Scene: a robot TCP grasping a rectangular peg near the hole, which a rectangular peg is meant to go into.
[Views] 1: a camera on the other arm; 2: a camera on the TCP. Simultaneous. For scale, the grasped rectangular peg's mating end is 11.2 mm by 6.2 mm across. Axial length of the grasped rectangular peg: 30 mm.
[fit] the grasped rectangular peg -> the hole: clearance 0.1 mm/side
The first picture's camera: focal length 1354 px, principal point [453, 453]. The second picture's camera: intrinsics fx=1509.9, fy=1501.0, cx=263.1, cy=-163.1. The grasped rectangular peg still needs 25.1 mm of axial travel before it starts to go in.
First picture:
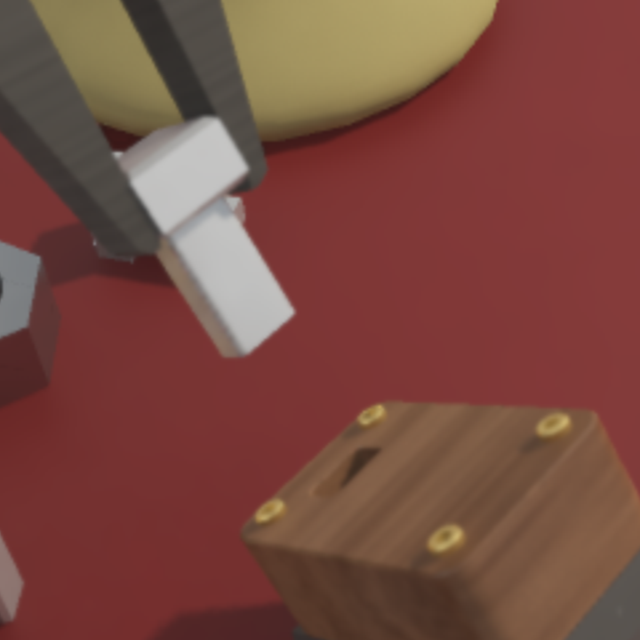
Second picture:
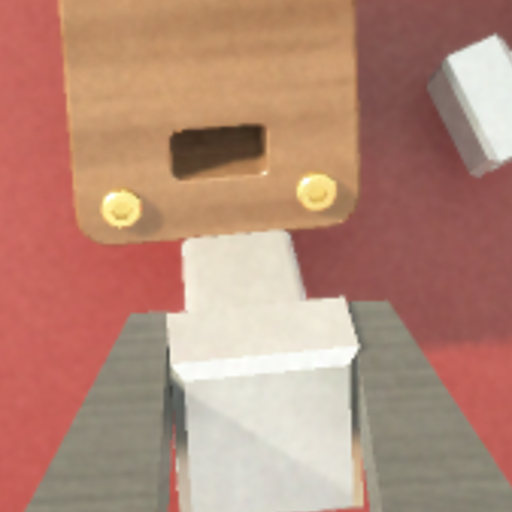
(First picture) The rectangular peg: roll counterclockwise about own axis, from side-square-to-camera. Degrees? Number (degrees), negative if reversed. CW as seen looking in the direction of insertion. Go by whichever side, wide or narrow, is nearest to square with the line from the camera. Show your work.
Across its tip, its midline runs from [231, 357] to [285, 311]
Square to the camera, that would run from [225, 355] to [292, 313]
So it's rolled about 27° counterclockwise
Final answer: 27
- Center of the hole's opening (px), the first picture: [344, 470]
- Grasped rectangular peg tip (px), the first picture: [259, 334]
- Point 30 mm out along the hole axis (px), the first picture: [241, 305]
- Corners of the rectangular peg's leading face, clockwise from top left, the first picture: [220, 357], [274, 312], [297, 310], [243, 357]
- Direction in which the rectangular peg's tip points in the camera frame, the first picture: [0.46, 0.78, 0.43]
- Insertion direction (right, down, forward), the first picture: [0.45, 0.78, 0.43]
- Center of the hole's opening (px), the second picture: [219, 153]
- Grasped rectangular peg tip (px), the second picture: [237, 261]
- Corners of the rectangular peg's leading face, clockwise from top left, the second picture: [181, 239], [290, 229], [293, 283], [184, 293]
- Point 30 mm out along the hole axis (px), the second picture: [241, 286]
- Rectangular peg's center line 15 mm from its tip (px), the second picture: [252, 344]
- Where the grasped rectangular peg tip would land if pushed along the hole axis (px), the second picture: [219, 153]
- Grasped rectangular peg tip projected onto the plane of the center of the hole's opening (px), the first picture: [344, 470]
